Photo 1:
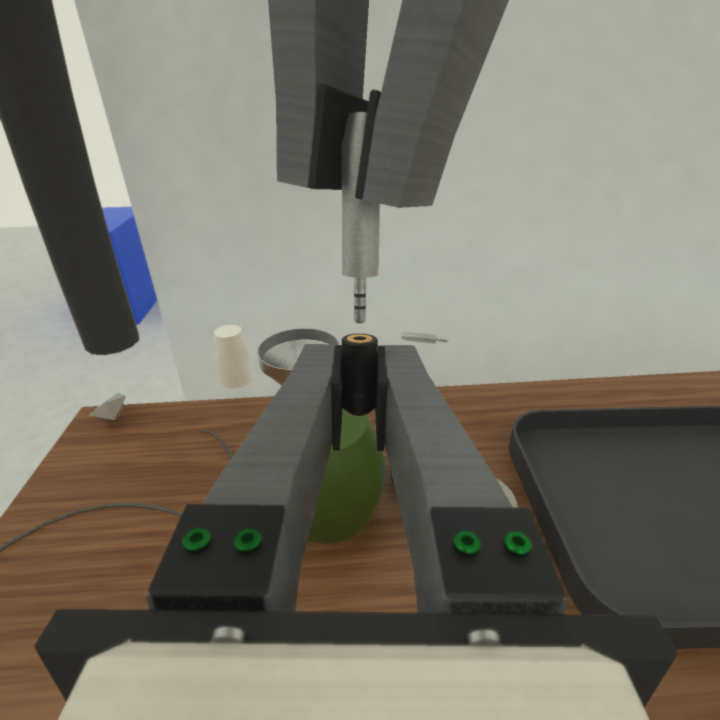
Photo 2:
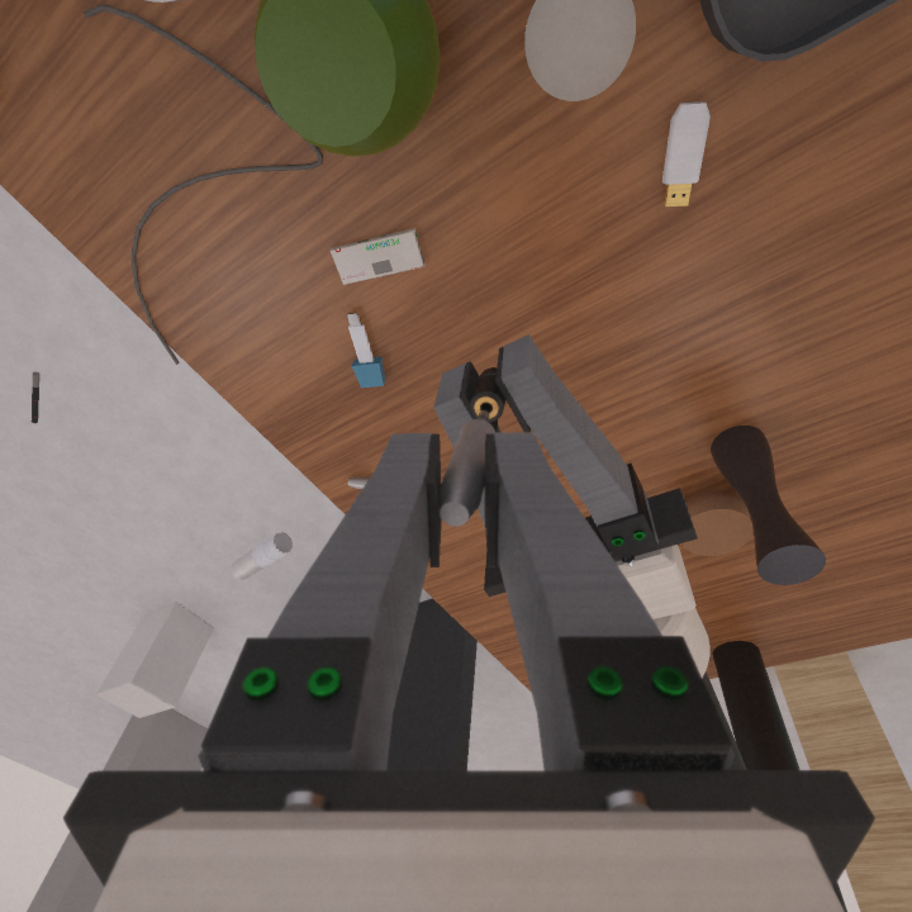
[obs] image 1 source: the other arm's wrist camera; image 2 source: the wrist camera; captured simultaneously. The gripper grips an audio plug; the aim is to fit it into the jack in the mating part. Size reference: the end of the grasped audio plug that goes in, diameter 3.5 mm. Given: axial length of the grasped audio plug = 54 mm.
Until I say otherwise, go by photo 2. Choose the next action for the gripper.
It's lined up and straight, so push it straight in.
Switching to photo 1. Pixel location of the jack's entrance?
(359, 338)
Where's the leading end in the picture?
(359, 322)
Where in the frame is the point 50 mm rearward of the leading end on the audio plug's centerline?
(361, 132)
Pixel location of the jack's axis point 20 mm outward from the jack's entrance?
(360, 270)
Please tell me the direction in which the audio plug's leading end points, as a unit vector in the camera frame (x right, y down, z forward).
[-0.01, 0.94, 0.35]
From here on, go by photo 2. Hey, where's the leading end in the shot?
(484, 414)
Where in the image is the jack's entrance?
(486, 408)
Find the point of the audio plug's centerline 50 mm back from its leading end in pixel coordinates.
(457, 504)
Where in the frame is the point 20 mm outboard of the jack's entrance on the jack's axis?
(477, 436)
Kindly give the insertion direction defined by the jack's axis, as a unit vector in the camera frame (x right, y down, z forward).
[0.17, -0.48, 0.86]
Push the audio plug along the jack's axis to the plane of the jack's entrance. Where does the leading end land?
(486, 408)
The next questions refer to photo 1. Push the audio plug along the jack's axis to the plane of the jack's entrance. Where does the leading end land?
(359, 338)
